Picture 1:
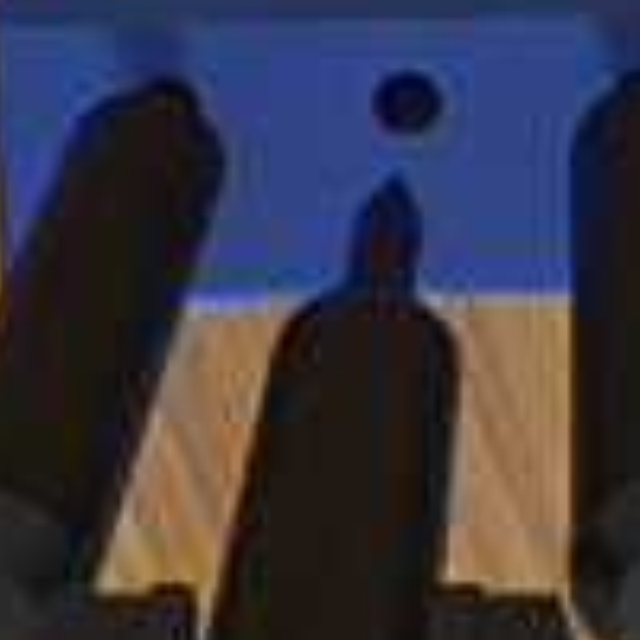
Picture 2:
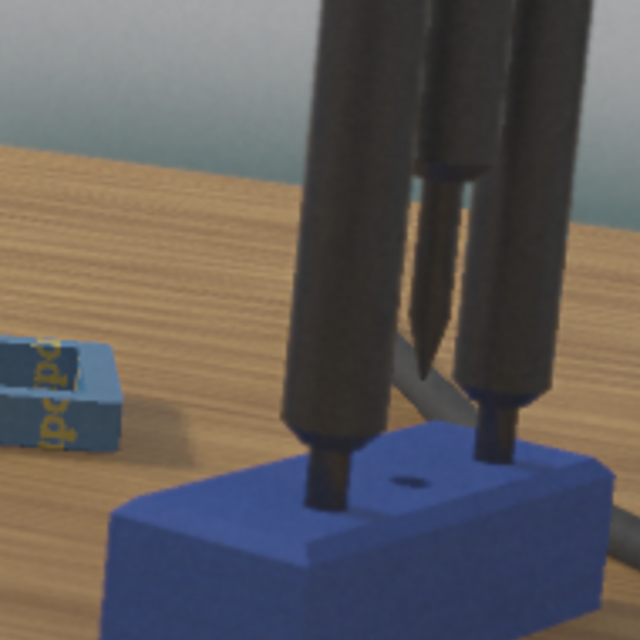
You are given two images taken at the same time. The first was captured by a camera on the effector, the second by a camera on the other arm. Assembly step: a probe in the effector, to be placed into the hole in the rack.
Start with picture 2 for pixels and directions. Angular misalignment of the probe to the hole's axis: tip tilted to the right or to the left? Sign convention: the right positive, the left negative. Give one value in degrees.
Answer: 0
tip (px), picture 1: (396, 176)
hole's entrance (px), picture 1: (406, 103)
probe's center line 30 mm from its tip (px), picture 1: (349, 475)
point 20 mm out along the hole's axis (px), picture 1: (381, 262)
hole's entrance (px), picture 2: (412, 482)
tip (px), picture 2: (422, 379)
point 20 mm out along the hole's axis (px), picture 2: (433, 274)
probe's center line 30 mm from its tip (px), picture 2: (455, 62)
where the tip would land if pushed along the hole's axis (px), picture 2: (412, 482)
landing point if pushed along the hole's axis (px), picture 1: (408, 103)
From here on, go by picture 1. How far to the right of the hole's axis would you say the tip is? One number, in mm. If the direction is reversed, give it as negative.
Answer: 0.1
